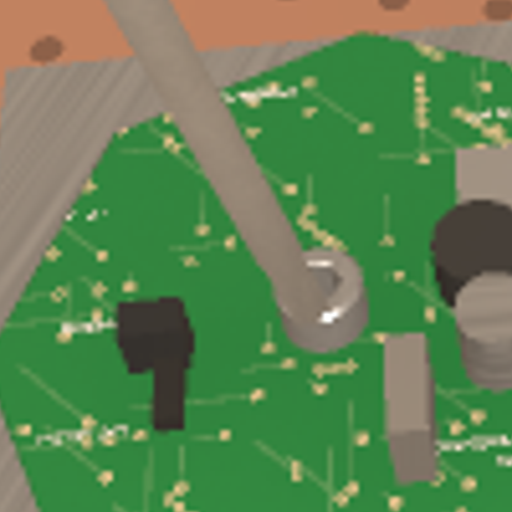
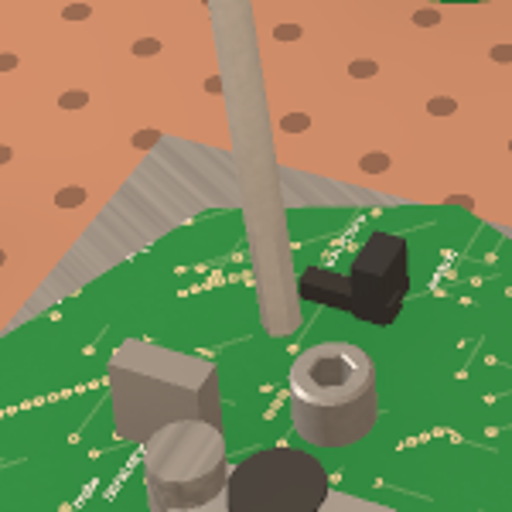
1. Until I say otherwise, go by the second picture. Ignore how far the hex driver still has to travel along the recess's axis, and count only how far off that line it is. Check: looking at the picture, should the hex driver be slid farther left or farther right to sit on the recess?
Farther right
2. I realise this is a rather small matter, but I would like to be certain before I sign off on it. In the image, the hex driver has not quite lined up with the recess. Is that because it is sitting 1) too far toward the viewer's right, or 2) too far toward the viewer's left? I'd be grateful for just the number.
2
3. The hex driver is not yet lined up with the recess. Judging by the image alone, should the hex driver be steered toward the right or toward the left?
Toward the right
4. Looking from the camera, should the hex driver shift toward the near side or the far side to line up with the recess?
Near side
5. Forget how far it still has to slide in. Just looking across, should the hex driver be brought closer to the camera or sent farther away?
closer
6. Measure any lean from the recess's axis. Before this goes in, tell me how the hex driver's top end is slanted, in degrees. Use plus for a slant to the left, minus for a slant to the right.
+4°
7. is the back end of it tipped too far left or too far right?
left
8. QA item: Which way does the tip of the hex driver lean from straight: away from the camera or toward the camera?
The tip leans 8° toward the camera.
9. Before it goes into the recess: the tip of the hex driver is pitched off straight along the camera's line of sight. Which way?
Toward the lens
